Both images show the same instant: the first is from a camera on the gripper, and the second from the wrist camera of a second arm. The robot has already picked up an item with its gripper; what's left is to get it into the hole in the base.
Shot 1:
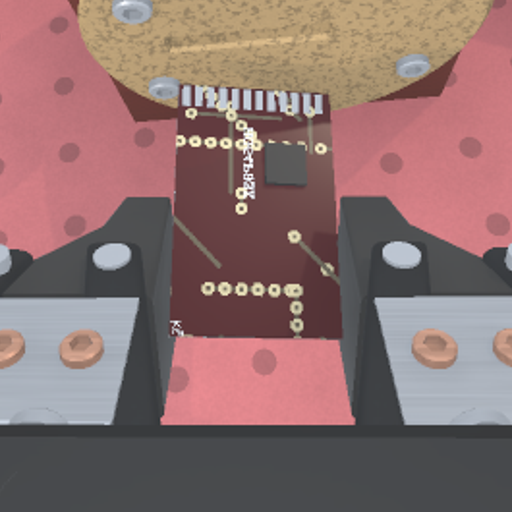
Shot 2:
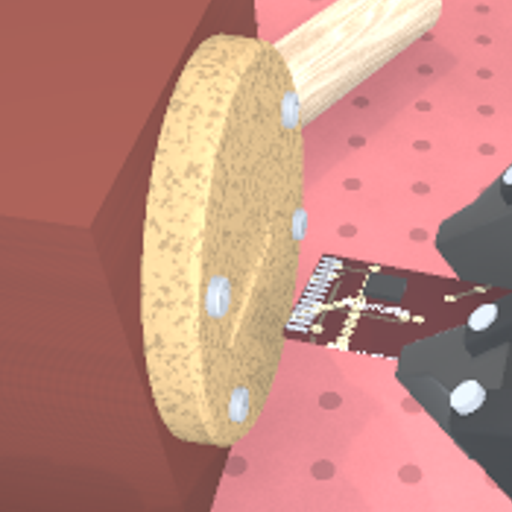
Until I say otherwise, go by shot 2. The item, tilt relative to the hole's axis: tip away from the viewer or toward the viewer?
away
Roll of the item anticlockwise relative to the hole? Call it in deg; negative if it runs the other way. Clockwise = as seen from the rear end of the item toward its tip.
-13
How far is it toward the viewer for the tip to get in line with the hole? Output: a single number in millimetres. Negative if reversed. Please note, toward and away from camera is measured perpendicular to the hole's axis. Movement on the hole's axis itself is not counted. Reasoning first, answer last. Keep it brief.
Shot 2: tip at (303, 292), hole at (251, 277)
Shot 1: tip at (254, 90), hole at (249, 38)
Let g be the gap along the axis, d the offset away from shot 2's camera, and s the offset downward in shot 2
s ≈ 1.3 mm
In shot 2 it looks 9.1 mm out along the axis: 0.97 g + 0.25 d = 9.1
In shot 1 it looks 0.1 mm across the axis (right is positive): 0.71 d - 0.71 s = 0.1
Solving: g = 9.0 mm, d = 1.4 mm
So: 1.4
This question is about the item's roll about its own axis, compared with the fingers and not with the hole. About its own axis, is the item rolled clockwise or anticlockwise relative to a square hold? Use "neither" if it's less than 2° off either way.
clockwise
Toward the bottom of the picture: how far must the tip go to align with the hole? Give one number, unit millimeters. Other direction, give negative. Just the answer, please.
-1.3
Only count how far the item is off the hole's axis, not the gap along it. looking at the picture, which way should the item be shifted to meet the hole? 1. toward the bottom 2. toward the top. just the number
2
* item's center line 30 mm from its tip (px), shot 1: (256, 270)
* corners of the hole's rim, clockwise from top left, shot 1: (167, 39), (331, 24), (330, 36), (171, 51)
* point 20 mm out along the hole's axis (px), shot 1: (257, 147)
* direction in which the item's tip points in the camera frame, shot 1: [0.00, -0.92, 0.39]
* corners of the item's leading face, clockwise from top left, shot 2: (323, 253), (322, 260), (281, 337), (281, 329)
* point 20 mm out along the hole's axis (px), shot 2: (366, 294)
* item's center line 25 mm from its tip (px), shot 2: (444, 320)
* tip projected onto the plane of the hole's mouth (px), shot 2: (252, 285)
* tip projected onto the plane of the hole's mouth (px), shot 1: (251, 44)
